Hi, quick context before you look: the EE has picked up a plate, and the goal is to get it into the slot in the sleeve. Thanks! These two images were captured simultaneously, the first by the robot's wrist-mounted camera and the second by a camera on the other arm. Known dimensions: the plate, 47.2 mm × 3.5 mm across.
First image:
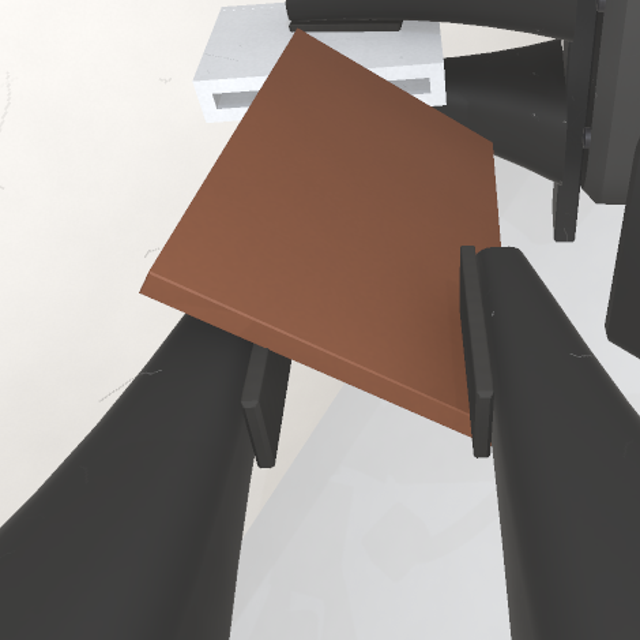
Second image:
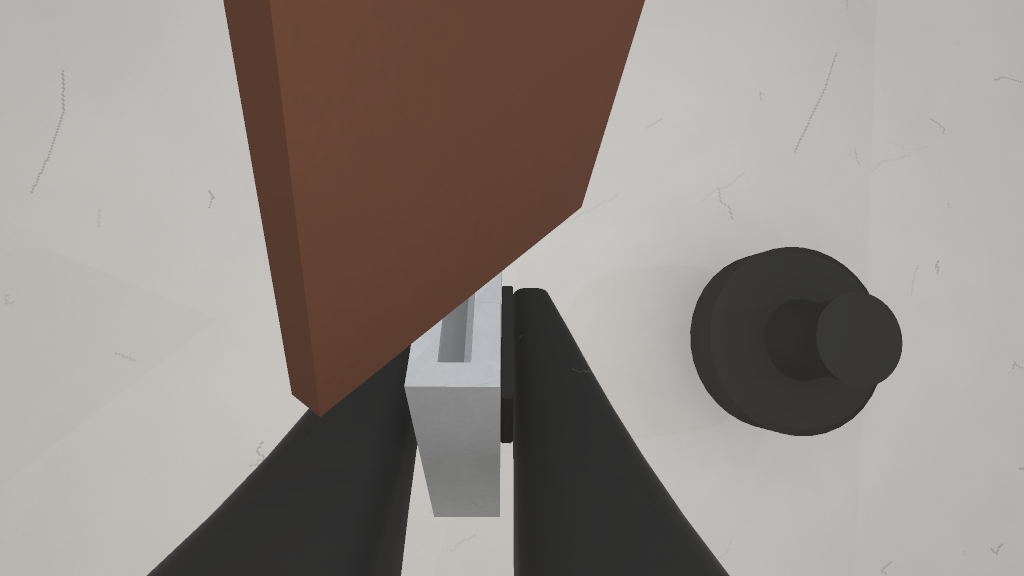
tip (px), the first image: [395, 94]
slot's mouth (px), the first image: [322, 93]
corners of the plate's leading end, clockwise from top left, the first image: [297, 27], [492, 142], [483, 154], [290, 42]
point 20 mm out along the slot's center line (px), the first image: [315, 145]
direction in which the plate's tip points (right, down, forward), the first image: [0.01, -0.57, 0.82]
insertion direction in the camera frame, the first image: [-0.06, -0.69, 0.72]
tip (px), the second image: [473, 278]
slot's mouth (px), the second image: [465, 230]
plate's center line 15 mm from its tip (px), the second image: [492, 162]
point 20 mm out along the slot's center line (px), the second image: [457, 98]
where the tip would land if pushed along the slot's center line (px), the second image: [475, 313]
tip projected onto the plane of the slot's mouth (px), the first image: [395, 79]
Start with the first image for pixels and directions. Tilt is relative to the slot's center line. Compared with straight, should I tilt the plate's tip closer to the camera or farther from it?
Closer to the camera.
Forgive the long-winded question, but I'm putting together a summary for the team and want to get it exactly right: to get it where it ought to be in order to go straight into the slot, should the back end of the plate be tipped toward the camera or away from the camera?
Away
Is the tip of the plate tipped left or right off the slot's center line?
right
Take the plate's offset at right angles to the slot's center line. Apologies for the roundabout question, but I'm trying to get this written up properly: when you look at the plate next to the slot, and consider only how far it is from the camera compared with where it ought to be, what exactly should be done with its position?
Move it farther from the camera
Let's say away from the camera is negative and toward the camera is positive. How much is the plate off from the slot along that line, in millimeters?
+5.2 mm
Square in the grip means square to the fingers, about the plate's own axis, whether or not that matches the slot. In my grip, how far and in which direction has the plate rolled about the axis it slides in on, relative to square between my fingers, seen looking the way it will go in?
32.0° clockwise
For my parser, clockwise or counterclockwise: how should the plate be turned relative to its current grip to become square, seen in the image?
counterclockwise
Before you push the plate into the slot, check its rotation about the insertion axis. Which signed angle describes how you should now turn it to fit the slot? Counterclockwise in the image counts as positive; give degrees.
+35.0°
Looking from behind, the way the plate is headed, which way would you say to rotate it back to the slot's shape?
Counterclockwise.
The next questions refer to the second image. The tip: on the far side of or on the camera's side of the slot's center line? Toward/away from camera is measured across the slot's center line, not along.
camera's side
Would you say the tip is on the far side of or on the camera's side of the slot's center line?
camera's side
